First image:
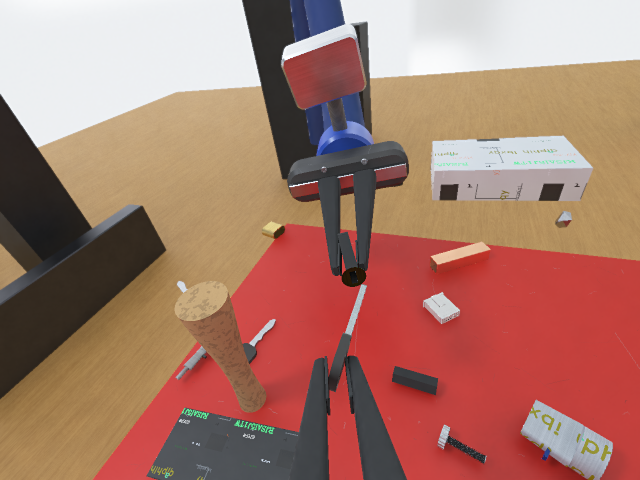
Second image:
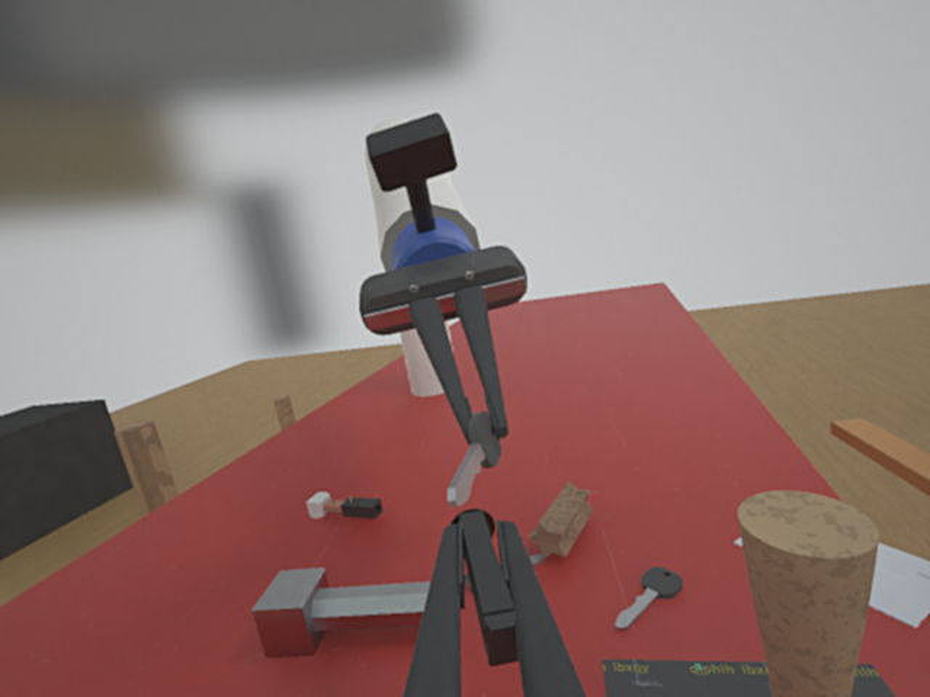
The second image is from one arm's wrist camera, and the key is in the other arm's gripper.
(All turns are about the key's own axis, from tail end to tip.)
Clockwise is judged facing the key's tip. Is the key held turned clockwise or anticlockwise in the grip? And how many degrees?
9° anticlockwise
